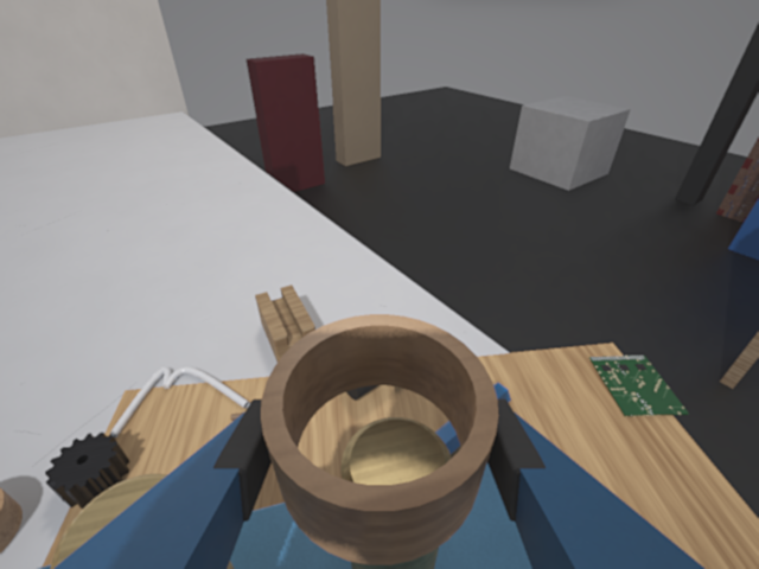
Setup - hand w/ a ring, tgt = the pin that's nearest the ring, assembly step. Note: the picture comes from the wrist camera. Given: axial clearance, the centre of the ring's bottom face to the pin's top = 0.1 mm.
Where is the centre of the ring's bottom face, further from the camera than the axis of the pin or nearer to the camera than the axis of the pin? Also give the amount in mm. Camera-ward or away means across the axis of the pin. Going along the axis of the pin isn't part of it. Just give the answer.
further, 1.9 mm
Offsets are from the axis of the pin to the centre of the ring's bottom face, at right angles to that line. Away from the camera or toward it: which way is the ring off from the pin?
away
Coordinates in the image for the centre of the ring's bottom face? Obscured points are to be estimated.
(379, 450)
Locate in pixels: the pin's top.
(397, 460)
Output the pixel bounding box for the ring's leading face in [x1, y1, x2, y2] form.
[278, 374, 480, 564]
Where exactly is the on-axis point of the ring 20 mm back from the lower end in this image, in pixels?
(379, 390)
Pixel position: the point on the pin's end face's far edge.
(397, 419)
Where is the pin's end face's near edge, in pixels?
(397, 510)
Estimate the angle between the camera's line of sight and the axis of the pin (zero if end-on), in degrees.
29.7°
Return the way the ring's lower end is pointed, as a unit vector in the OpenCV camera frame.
[0.00, 0.80, 0.60]
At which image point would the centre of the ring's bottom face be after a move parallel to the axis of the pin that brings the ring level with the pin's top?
(379, 451)
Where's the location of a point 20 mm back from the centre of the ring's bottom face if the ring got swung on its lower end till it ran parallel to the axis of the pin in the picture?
(379, 390)
